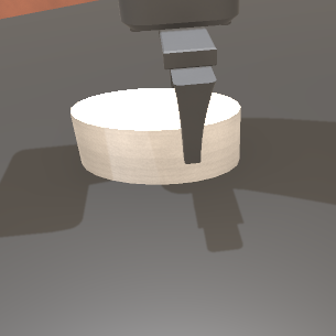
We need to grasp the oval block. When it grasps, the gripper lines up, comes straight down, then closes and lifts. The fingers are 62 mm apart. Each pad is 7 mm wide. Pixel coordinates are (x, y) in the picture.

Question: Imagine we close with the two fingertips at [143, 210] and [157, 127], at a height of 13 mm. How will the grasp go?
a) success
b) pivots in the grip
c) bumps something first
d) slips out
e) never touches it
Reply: c
